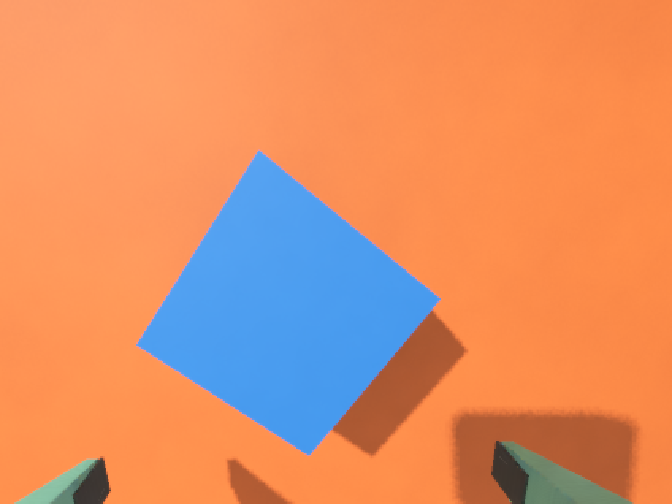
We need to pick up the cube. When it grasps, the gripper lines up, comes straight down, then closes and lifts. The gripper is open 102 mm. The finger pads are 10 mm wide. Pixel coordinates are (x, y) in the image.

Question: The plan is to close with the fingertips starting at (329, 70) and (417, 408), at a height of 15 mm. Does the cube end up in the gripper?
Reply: No
